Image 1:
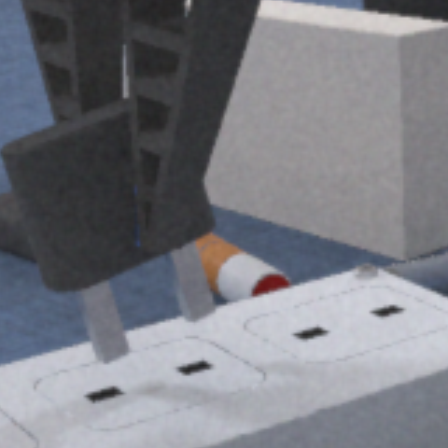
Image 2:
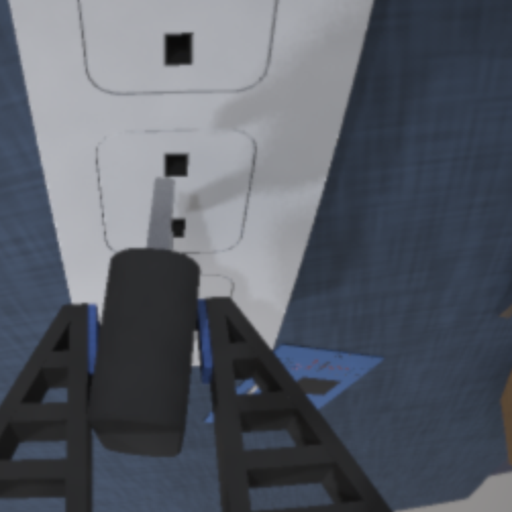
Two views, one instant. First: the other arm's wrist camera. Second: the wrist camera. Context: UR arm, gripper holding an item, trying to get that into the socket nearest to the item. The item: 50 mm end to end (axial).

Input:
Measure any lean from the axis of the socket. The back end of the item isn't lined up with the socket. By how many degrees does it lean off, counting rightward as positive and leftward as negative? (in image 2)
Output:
-9°
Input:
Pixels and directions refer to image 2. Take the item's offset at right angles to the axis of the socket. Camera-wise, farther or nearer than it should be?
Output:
Nearer
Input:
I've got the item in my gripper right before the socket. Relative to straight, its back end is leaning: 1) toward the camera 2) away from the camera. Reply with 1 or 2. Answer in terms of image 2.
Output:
2
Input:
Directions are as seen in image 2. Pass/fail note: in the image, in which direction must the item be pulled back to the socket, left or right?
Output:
Right
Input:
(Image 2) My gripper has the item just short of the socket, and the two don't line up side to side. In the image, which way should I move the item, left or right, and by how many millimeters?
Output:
Right, 2.6 mm
